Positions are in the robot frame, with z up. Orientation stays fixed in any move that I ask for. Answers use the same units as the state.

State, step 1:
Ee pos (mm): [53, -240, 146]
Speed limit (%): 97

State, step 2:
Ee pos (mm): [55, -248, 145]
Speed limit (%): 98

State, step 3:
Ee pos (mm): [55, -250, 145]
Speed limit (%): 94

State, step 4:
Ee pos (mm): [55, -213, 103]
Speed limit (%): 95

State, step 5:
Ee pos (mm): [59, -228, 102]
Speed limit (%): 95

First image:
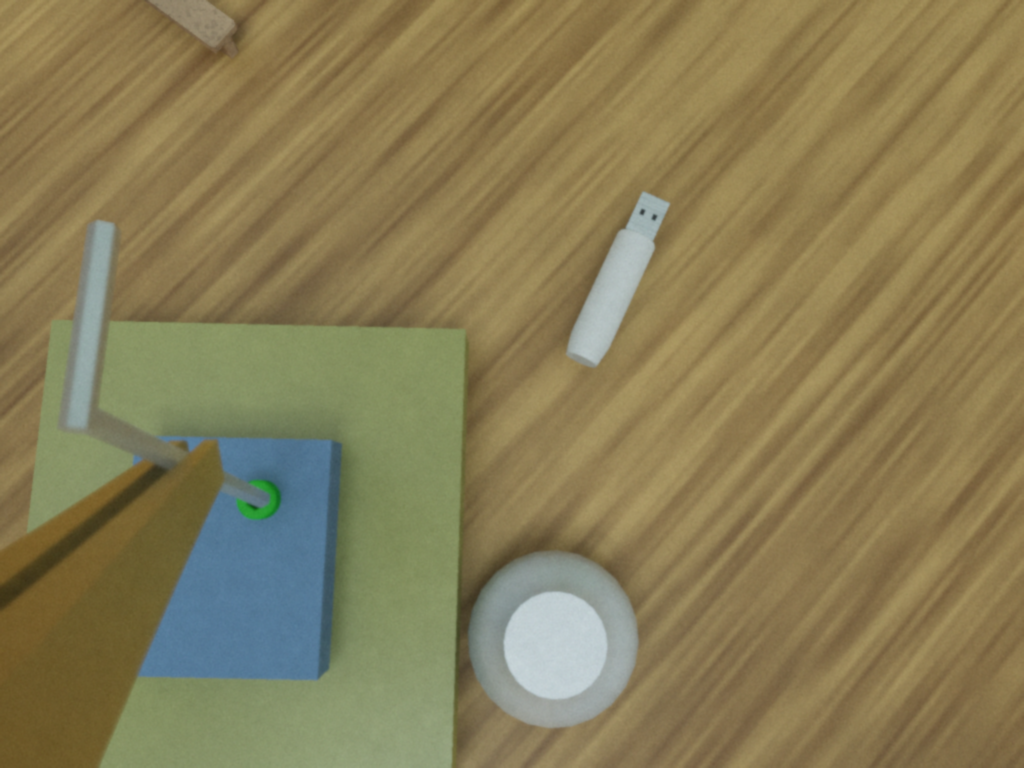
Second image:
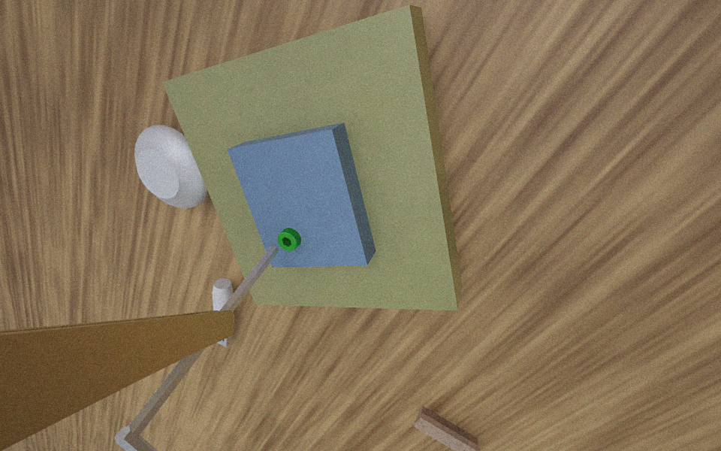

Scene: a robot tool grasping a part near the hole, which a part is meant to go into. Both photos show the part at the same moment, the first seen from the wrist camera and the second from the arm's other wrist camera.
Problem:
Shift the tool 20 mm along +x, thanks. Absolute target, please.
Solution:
[79, -228, 102]

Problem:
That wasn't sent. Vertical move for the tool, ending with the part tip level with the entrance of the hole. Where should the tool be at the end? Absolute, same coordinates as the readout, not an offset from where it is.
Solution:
[59, -228, 98]

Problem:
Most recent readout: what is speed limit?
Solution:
95%

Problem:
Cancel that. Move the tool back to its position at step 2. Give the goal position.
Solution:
[55, -248, 145]
